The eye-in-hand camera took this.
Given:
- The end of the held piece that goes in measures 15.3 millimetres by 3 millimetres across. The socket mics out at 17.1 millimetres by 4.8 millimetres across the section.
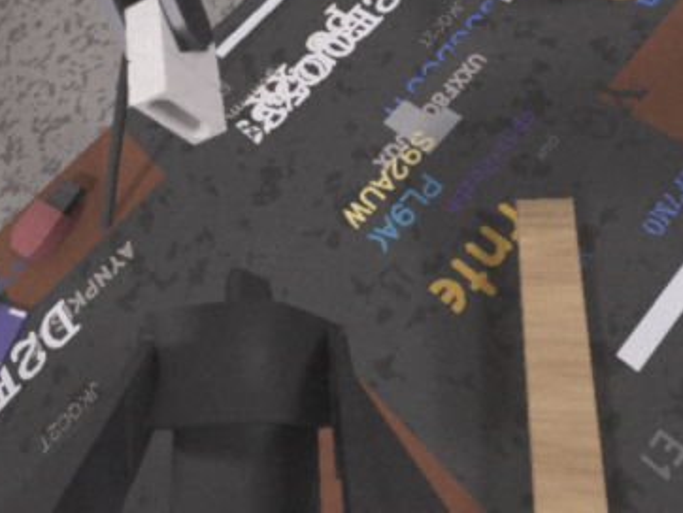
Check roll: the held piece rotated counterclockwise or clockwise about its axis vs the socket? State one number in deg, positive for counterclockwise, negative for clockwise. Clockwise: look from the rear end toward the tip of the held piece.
-3
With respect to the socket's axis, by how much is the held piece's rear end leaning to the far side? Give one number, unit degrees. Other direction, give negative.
6
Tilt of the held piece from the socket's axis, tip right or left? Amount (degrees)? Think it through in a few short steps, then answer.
Tip at (250, 275)
30 mm back along its center line: (247, 461)
If it were straight, that would be at (276, 456)
The difference has a component of 28.6 px left
At about 6.21 px/mm, that's 28.6 / 6.21 = 4.6 mm
Its rear end leans asin(4.6 / 30) = 9° that way, so its tip points right
Answer: Right, 9 degrees
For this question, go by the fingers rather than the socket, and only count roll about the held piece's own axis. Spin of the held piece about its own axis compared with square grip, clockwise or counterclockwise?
Counterclockwise
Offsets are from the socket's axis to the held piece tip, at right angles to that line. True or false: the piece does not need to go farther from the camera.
True
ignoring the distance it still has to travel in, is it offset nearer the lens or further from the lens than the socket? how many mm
further from the lens, 15.0 mm
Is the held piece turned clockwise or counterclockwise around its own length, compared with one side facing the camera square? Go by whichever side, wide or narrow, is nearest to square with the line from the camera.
Counterclockwise
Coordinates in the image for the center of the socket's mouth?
(180, 119)
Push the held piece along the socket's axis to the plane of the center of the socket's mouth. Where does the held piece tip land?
(232, 151)
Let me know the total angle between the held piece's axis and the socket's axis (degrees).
10 degrees
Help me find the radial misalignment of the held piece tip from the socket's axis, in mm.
17.7 mm
